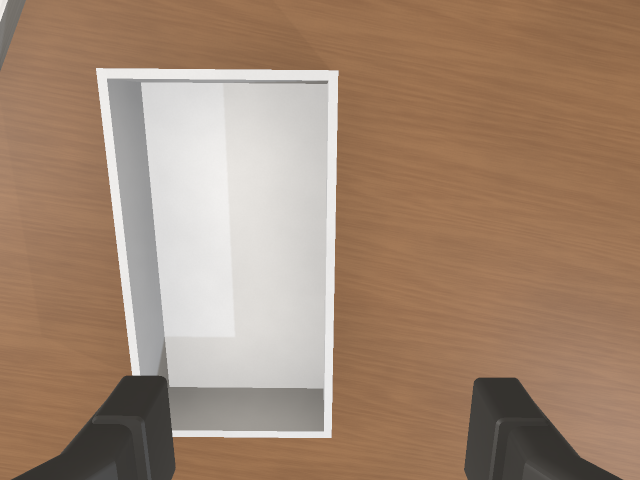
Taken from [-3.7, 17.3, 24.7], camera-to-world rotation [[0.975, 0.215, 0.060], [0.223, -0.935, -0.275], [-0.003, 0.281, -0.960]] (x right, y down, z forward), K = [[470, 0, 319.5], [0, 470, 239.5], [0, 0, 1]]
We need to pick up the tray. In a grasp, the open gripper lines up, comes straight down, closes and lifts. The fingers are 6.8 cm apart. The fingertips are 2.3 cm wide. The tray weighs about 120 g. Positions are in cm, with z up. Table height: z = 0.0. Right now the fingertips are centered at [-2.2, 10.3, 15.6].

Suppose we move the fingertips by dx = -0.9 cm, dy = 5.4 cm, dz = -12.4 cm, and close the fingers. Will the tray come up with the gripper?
Yes.

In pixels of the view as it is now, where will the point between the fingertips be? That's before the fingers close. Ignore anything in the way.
[328, 140]

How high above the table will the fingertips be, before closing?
3.2 cm

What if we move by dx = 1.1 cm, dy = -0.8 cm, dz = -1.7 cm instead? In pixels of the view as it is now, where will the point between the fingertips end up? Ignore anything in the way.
[353, 415]

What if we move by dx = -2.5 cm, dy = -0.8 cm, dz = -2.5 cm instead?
[227, 372]

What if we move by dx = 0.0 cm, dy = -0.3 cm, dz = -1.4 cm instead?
[317, 398]
